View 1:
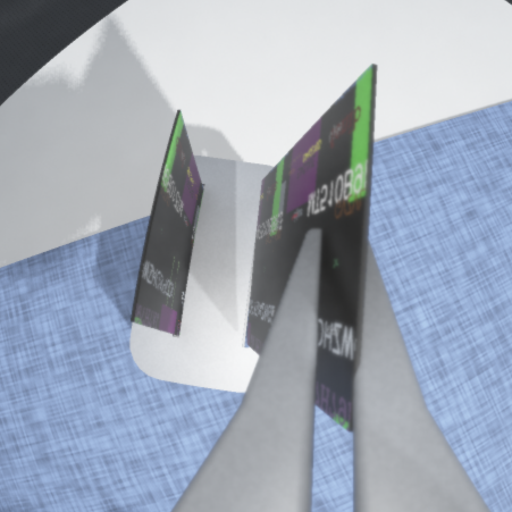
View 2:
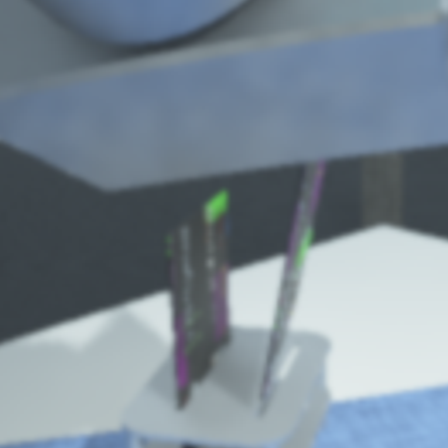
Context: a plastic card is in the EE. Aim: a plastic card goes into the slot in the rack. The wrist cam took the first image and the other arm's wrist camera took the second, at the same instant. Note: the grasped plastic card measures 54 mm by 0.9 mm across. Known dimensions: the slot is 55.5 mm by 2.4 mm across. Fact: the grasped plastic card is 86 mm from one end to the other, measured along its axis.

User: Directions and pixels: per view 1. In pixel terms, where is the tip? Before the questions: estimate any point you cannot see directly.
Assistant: [254, 261]
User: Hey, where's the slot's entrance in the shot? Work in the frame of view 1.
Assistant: [254, 267]
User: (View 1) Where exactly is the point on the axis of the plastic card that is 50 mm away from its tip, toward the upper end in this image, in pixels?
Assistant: [295, 253]
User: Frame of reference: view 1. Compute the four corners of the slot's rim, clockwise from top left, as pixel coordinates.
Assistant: [261, 192], [268, 192], [248, 348], [241, 347]
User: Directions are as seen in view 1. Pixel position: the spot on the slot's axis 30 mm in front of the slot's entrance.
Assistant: [252, 245]
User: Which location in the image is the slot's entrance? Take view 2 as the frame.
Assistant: [279, 376]
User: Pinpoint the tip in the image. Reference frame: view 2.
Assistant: [279, 350]
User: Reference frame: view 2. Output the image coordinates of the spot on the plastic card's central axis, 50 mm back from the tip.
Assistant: [306, 203]
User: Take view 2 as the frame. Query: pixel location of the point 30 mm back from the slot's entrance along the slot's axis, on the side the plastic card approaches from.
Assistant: [277, 285]
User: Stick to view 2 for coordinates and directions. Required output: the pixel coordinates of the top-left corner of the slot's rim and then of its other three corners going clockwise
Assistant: [294, 342], [301, 342], [261, 418], [253, 417]
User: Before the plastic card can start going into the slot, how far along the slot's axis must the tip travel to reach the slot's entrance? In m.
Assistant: 0.009 m
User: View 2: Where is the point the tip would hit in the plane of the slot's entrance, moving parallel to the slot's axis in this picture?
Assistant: [279, 376]
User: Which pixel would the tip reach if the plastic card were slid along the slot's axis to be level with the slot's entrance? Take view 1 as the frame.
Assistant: [255, 267]
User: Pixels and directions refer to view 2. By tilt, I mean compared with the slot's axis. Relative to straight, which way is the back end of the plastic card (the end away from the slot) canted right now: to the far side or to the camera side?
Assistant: Camera side
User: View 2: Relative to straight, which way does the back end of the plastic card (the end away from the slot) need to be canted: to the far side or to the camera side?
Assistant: Far side
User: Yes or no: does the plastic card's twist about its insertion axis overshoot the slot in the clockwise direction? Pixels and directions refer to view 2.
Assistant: No
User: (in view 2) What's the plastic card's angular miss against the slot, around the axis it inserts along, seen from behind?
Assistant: 3 degrees counterclockwise
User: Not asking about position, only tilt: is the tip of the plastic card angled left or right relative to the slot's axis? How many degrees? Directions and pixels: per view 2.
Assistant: Left, 10 degrees
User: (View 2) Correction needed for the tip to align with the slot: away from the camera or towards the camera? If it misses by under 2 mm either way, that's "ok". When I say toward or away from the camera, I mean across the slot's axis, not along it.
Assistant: ok
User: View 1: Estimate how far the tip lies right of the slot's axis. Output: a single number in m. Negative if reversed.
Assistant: 0.000
